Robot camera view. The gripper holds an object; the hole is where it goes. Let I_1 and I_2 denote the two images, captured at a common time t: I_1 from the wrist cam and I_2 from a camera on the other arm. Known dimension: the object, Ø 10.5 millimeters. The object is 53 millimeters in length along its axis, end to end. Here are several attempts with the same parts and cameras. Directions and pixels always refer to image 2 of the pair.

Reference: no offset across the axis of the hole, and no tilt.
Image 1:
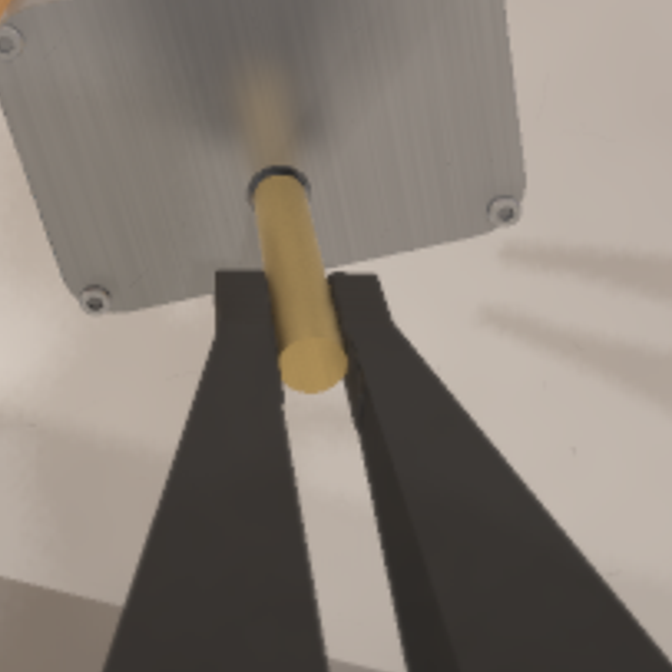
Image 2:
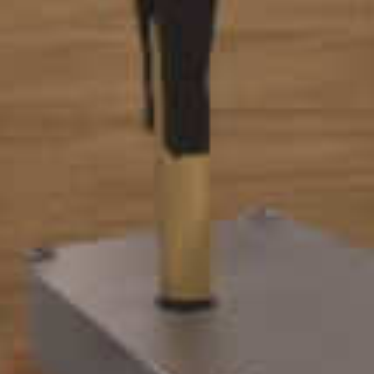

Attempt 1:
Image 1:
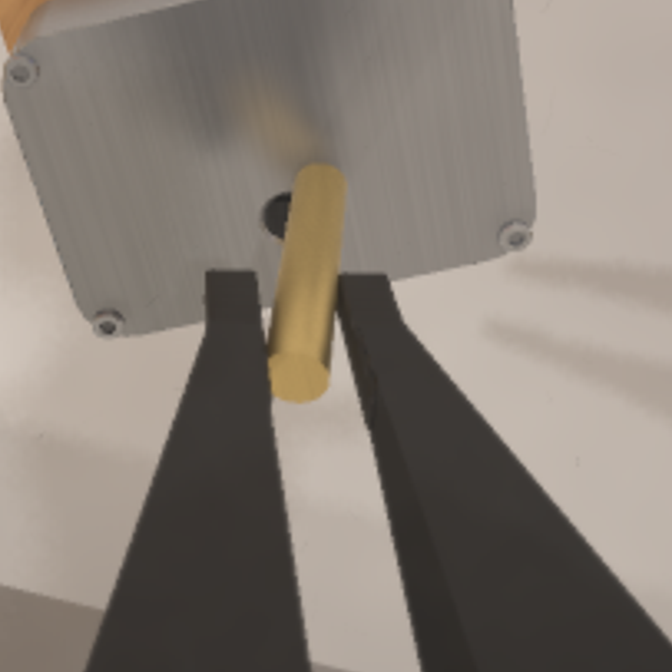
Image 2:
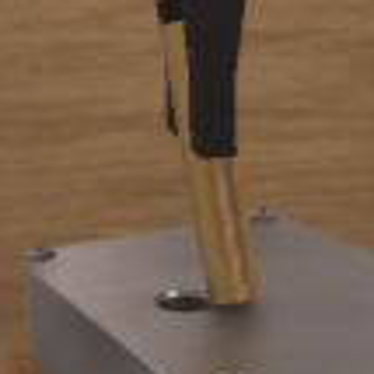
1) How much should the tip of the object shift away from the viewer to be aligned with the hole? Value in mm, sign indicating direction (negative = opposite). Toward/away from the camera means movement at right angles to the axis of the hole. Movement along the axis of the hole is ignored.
3.0
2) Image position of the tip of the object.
[235, 297]
